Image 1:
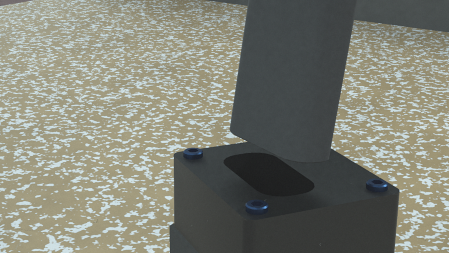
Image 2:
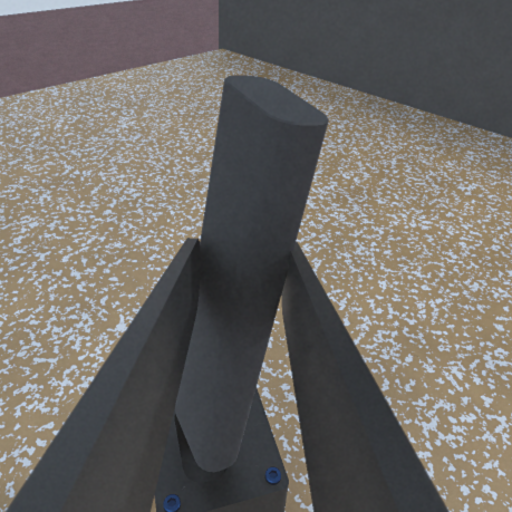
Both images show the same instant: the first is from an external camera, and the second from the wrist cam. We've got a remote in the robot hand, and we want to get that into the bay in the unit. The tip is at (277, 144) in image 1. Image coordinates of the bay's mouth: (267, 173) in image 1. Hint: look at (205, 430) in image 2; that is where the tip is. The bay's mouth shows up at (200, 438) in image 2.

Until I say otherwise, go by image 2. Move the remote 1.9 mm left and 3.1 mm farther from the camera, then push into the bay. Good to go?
No. Tilt the remote's back end 8° left, pivoting on its tip. Roll it 11° clockwise, as seen from its back end. Then make that move, and guide it straight in.
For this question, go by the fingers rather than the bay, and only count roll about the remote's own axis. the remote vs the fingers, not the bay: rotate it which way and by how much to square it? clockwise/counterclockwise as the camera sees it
clockwise, 28°
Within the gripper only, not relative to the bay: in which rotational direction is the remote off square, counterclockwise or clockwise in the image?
Counterclockwise
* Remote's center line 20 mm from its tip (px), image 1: (288, 77)
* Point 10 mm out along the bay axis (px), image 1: (268, 141)
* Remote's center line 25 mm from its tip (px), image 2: (214, 387)
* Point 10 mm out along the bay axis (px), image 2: (200, 423)
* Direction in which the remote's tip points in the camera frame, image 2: [-0.18, 0.84, 0.50]
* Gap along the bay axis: 9.9 mm
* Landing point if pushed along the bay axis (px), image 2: (205, 444)
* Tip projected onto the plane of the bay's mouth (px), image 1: (276, 176)
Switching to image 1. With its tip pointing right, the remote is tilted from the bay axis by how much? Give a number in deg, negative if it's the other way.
-7
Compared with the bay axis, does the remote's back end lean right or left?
Right
